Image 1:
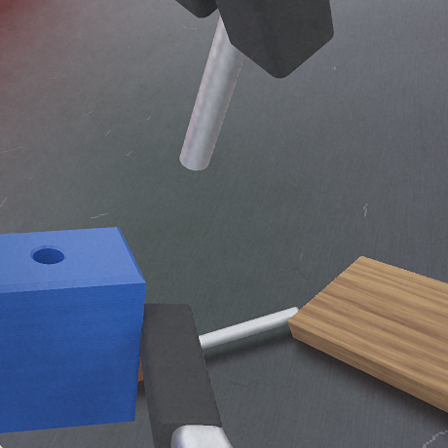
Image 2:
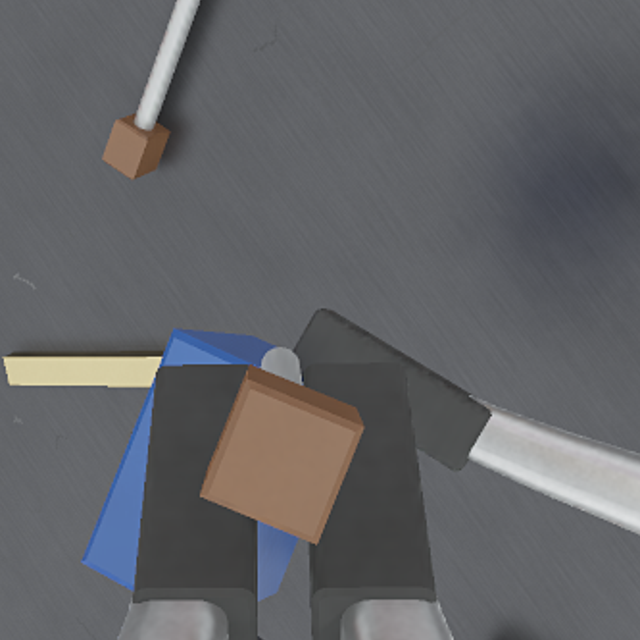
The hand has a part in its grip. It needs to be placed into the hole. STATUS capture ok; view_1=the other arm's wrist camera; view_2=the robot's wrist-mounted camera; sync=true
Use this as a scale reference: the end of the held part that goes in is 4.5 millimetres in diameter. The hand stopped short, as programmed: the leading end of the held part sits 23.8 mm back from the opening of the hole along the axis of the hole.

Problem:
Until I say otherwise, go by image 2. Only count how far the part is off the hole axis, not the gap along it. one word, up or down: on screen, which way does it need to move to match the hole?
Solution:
down
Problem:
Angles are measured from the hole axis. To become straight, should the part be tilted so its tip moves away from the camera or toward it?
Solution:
It should be tilted so its tip moves toward the camera.
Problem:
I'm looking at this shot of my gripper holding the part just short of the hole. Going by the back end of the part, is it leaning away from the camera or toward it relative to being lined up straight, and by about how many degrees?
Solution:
Toward the camera, 18°
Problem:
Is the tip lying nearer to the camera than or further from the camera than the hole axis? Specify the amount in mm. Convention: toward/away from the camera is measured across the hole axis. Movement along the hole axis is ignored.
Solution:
23 mm nearer
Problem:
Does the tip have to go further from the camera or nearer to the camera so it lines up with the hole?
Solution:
further
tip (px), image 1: (193, 162)
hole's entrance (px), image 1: (48, 254)
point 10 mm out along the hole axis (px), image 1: (48, 206)
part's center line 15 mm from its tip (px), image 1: (217, 83)
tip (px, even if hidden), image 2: (280, 366)
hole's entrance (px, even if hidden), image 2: (187, 463)
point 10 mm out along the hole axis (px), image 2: (158, 467)
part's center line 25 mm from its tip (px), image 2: (280, 392)
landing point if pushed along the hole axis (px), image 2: (337, 368)
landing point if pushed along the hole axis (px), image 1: (179, 291)
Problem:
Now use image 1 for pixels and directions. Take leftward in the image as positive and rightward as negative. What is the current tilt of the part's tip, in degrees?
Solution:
6°
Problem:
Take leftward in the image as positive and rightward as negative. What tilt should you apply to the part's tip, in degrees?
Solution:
-6°
